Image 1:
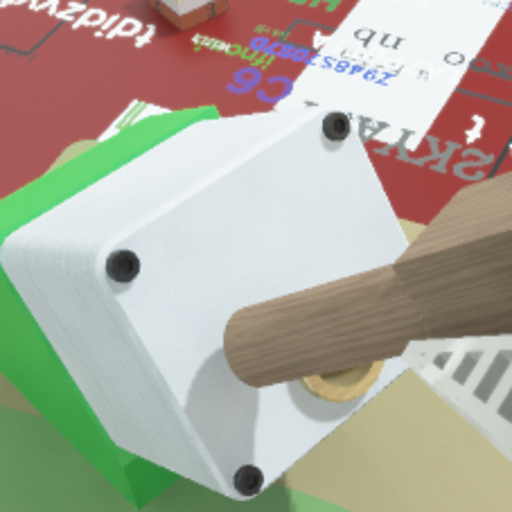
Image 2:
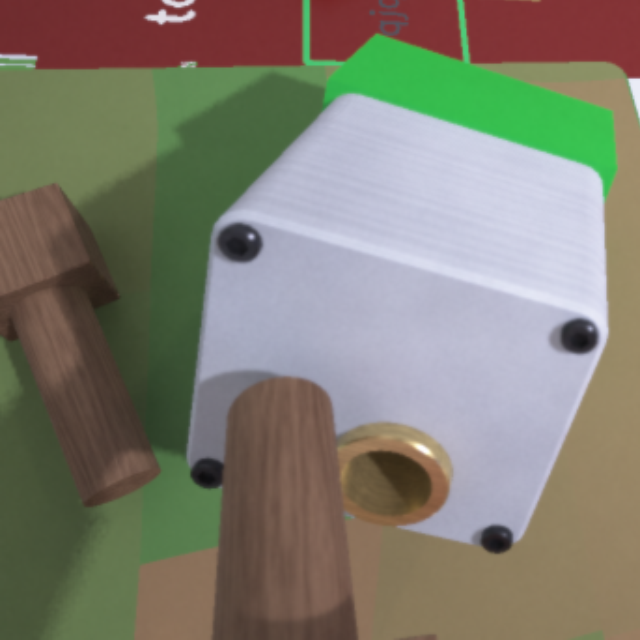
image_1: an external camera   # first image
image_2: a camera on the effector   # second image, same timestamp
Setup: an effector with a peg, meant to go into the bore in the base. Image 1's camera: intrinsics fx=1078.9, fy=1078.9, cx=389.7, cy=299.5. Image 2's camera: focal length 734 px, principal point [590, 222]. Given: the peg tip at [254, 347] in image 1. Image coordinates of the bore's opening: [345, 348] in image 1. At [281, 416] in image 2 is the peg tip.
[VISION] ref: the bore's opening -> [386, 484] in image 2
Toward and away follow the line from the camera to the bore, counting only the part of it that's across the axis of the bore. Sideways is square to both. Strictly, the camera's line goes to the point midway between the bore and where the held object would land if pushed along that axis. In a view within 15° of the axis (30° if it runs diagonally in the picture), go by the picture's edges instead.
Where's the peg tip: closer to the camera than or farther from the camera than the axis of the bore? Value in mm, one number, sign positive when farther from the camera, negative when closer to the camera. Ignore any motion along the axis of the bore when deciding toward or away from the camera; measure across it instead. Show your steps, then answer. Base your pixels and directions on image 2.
Image 2: leading end at [281, 416], bore at [386, 484]
Image 1: leading end at [254, 347], bore at [345, 348]
Let g be the gap along the axis, d the offset away from image 2's camera, and s the offset to the right in image 2
s ≈ -22.6 mm
In image 2 it looks -6.7 mm out along the axis: 0.75 g + 0.65 d + 0.06 s = -6.7
In image 1 it looks 3.2 mm across the axis (down is positive): 0.8 d - 0.61 s = 3.2
Solving: g = 4.3 mm, d = -13.2 mm
Answer: -13.2

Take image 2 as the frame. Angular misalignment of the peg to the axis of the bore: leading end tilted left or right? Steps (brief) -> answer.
Leading end at [281, 416]
30 mm back along its center line: [284, 554]
If it were straight, that would be at [202, 564]
The difference has a component of 72.7 px right
At about 7.27 px/mm, that's 72.7 / 7.27 = 10.0 mm
Its back end leans asin(10.0 / 30) = 19° that way, so its leading end points left
Answer: Left
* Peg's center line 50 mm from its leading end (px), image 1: [440, 298]
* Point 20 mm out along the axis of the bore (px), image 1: [397, 359]
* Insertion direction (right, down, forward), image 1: [-0.59, -0.07, 0.80]
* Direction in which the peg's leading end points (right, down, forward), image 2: [-0.36, -0.45, 0.82]
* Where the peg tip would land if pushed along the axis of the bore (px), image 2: [290, 399]
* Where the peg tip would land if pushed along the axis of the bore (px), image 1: [244, 344]
